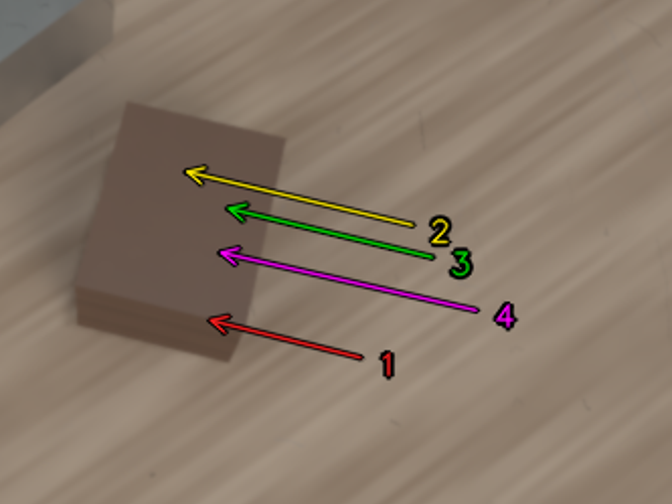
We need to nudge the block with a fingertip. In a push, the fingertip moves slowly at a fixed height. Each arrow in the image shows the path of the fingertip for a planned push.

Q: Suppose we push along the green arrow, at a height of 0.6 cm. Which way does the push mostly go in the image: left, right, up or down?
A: left

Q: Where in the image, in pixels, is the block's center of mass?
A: [178, 234]

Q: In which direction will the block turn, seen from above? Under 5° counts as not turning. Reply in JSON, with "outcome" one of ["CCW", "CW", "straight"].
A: {"outcome": "CCW"}
